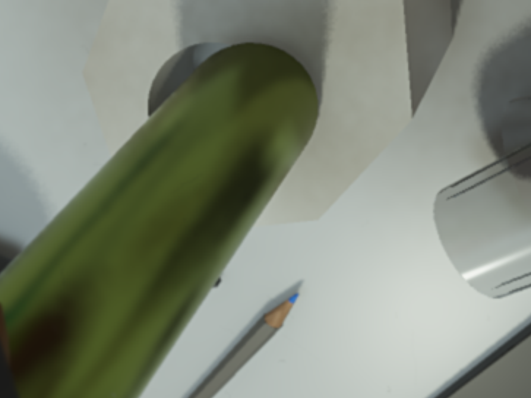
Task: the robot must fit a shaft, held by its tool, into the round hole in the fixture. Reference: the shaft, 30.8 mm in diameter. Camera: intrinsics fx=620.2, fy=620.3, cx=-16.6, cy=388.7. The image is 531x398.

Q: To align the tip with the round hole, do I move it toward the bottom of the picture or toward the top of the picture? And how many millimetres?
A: Down, 3.0 mm
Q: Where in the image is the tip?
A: (245, 114)
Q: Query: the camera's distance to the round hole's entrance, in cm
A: 17.2 cm
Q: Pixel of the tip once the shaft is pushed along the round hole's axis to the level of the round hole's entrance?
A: (247, 111)
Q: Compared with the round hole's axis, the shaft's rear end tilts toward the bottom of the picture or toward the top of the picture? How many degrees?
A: Down, 1.2 degrees
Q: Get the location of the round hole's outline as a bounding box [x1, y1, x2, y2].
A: [147, 42, 275, 172]
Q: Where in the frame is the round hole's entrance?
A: (207, 111)
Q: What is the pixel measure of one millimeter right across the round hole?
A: 4.1
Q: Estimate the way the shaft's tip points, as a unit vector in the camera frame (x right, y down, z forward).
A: [0.57, -0.67, 0.48]
